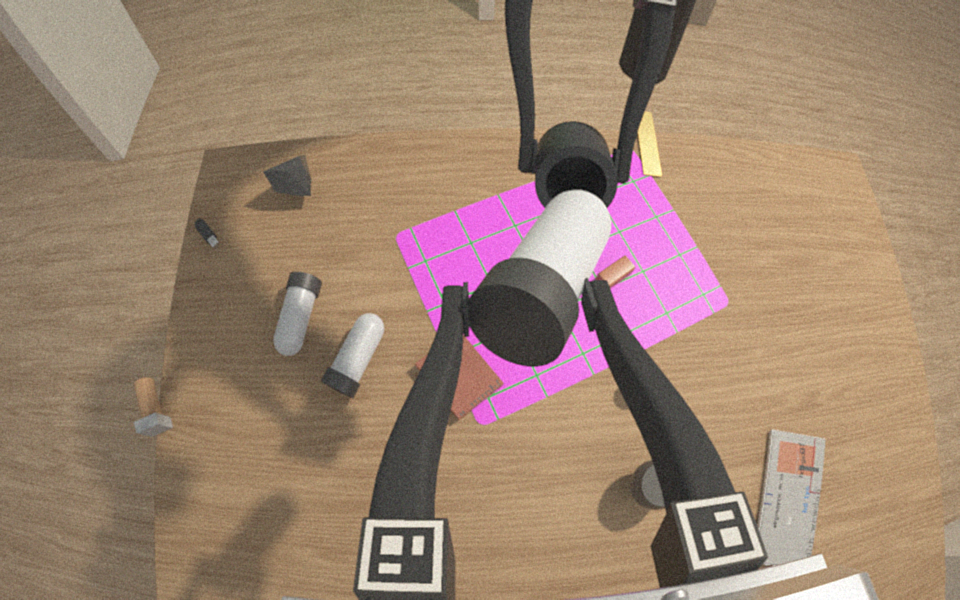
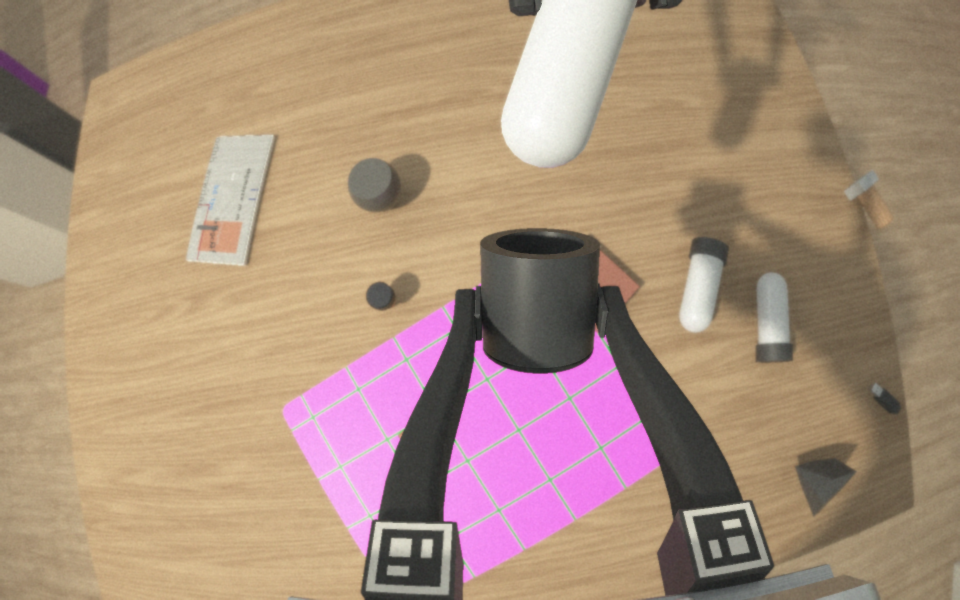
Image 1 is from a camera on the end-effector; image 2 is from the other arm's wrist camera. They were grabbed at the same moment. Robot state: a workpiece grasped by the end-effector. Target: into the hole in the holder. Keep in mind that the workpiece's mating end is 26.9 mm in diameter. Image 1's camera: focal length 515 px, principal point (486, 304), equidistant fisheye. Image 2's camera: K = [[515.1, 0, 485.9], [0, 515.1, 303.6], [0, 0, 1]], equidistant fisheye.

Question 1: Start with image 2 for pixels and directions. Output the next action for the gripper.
Tilt the workpiece's rear end 19 degrees to the left and 7 degrees nearer to the camera, pivoting on its tip. Move the workpiece 3 mm to the right and 1 mm further from the camera. Then push it straight in.
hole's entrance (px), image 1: (576, 184)
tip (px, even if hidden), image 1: (585, 208)
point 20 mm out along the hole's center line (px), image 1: (578, 205)
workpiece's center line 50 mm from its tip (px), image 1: (542, 281)
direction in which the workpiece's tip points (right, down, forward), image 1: [0.43, -0.61, 0.66]
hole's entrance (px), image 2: (540, 241)
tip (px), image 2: (532, 164)
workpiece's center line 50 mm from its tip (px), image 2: (585, 12)
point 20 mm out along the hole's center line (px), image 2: (540, 177)
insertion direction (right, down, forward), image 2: [0.02, 0.93, 0.37]
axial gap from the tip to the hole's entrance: 24 mm
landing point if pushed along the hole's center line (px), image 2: (531, 242)
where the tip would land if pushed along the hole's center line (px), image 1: (582, 184)
